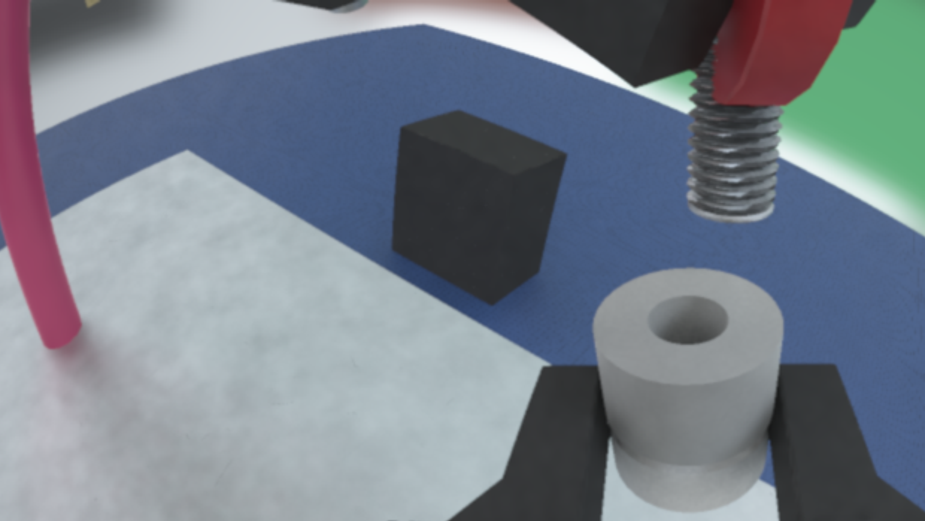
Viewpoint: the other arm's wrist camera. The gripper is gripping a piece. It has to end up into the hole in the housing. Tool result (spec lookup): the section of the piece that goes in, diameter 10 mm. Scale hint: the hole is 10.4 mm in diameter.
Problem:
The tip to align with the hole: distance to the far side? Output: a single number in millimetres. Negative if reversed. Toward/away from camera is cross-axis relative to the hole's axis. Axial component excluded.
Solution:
-0.3

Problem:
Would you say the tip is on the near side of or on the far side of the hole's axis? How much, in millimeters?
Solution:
far side, 0.3 mm

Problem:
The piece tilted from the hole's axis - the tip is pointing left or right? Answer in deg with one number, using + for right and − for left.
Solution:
-2

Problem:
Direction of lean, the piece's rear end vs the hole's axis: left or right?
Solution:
right

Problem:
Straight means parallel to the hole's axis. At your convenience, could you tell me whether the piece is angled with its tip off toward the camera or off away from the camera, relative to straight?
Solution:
Toward

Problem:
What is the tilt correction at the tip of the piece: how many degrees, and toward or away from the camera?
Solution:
3° away from the camera

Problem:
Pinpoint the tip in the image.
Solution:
[730, 207]

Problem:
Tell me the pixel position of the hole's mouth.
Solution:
[688, 318]

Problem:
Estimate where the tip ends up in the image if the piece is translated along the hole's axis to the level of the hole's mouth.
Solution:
[726, 317]

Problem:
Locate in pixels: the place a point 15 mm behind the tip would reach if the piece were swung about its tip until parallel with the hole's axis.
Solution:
[734, 77]

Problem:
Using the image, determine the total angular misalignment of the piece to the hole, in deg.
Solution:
4°
